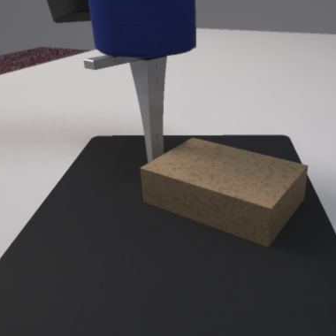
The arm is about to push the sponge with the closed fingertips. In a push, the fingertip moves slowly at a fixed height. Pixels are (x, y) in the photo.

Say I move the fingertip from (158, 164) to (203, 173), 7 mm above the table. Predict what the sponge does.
It slides, and turns clockwise by about 10° (seen from above).
